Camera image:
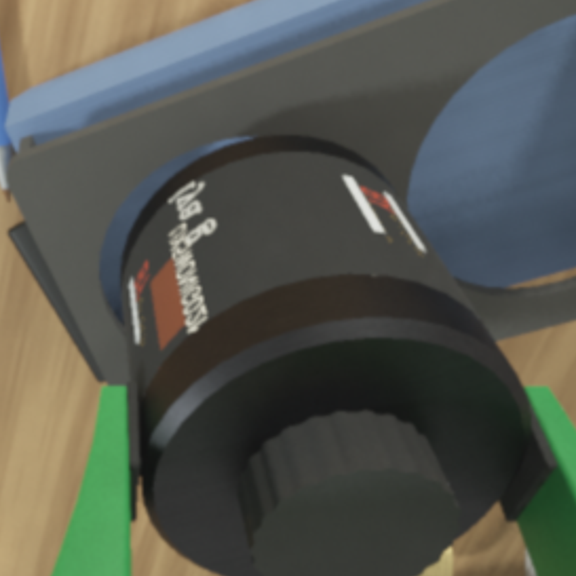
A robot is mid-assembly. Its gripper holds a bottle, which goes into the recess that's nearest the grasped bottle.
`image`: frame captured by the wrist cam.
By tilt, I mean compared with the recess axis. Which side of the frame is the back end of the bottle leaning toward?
Right

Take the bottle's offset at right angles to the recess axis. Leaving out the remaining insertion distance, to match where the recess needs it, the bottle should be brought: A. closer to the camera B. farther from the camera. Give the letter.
B

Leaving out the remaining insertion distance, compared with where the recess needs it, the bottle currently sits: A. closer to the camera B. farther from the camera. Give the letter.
A

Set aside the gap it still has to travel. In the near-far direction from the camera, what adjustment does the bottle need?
Move it farther from the camera.

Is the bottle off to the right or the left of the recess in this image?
The right

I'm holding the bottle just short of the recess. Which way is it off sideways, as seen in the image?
Right.

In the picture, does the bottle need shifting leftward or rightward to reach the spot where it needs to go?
It needs shifting leftward.
